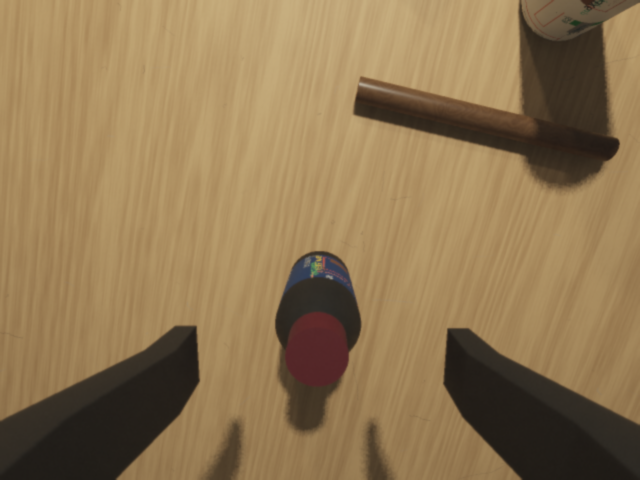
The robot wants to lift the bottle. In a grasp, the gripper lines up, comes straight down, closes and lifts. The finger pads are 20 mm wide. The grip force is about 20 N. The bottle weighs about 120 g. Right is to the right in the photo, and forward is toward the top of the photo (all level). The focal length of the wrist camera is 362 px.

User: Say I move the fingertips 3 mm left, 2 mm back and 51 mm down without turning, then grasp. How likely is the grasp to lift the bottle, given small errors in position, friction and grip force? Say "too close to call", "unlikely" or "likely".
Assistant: too close to call
